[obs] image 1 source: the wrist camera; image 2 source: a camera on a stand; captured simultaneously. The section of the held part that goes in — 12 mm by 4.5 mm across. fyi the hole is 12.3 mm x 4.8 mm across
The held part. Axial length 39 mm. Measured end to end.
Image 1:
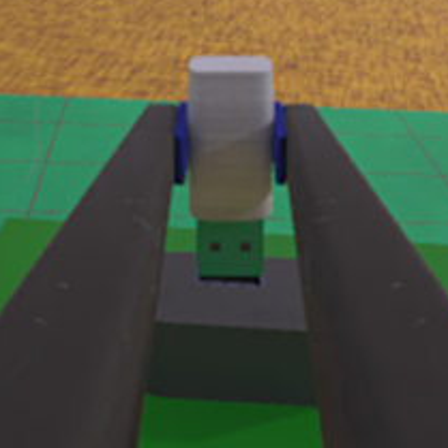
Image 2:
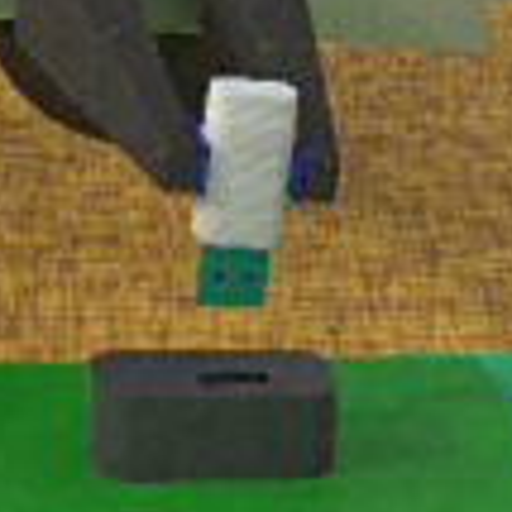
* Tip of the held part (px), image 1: [230, 270]
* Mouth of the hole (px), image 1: [229, 277]
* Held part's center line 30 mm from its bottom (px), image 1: [230, 112]
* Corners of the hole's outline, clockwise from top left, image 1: [199, 268], [260, 272], [261, 285], [198, 282]
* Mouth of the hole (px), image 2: [234, 379]
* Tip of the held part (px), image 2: [227, 303]
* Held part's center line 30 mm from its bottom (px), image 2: [248, 138]
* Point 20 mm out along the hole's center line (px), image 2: [239, 267]
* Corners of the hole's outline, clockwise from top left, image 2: [196, 374], [267, 373], [272, 383], [200, 384]
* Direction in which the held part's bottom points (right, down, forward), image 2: [-0.13, 0.92, 0.36]
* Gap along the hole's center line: 9.2 mm
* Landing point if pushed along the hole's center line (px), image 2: [225, 354]
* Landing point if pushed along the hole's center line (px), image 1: [226, 316]

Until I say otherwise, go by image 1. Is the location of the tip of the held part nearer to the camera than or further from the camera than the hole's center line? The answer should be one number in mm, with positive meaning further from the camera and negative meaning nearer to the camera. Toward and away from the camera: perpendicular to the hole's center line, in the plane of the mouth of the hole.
-12.8

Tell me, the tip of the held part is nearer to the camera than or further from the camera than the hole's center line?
Nearer

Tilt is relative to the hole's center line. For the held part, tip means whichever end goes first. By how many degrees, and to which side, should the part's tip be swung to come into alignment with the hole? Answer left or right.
4 degrees, left

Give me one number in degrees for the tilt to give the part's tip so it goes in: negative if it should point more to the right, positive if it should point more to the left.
+4°

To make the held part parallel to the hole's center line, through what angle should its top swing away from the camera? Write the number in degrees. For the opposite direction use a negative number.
-1

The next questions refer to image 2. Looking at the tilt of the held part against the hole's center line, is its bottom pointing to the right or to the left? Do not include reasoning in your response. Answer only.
Left
